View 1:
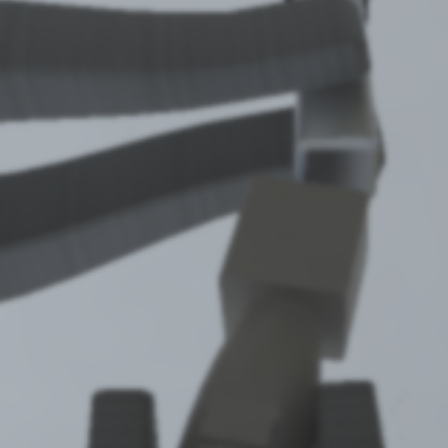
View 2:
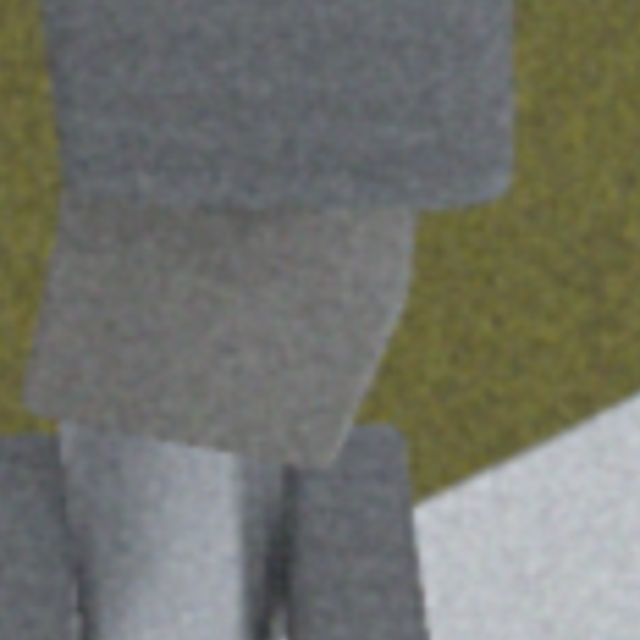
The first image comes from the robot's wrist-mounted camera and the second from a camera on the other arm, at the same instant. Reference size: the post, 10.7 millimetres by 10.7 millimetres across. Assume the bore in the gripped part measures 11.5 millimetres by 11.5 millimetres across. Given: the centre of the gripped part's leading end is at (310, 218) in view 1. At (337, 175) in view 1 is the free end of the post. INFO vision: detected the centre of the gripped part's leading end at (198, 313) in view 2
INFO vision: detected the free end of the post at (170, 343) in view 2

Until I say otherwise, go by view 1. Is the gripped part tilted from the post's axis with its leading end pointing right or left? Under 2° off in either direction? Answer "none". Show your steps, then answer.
Leading end at (310, 218)
30 mm back along its center line: (254, 419)
If it were straight, that would be at (314, 392)
The difference has a component of 62.4 px left
At about 9.08 px/mm, that's 62.4 / 9.08 = 6.9 mm
Its rear end leans asin(6.9 / 30) = 13° that way, so its leading end points right
So: Right

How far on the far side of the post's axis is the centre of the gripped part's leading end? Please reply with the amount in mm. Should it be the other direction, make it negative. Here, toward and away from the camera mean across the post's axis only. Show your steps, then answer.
View 1: leading end at (310, 218), post at (337, 175)
View 2: leading end at (198, 313), post at (170, 343)
Let g be the gap along the axis, d the offset away from view 1's camera, and s the offset to the right in view 1
s ≈ -3.7 mm
In view 1 it looks 5.3 mm out along the axis: 0.62 g + 0.79 d + 0.01 s = 5.3
In view 2 it looks 1.4 mm across the axis (right is positive): 0.99 d + 0.13 s = 1.4
Solving: g = 6.2 mm, d = 1.9 mm
So: 1.9

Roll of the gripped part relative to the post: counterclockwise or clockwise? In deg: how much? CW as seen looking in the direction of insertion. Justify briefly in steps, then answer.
Across its leading end, its midline runs from (252, 210) to (369, 227)
Matched to the post, that would run from (252, 209) to (369, 227)
So it's rolled about 1° counterclockwise
So: Counterclockwise, 1°

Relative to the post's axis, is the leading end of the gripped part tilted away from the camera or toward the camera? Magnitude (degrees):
Toward, 11°

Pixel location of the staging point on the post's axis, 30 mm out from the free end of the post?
(346, 339)

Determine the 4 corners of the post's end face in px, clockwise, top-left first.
(304, 148), (372, 148), (369, 200), (303, 201)

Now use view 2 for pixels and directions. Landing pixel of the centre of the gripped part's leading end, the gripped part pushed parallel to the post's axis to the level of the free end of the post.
(201, 397)

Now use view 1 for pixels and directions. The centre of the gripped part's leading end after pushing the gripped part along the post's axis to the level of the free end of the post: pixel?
(309, 188)

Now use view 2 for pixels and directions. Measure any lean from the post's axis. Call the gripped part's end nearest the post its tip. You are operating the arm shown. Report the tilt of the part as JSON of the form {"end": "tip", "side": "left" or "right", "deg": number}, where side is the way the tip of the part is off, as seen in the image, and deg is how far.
{"end": "tip", "side": "left", "deg": 9}

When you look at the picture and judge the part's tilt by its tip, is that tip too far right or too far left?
The tip is too far left.

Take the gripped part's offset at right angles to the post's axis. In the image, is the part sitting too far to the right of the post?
Yes
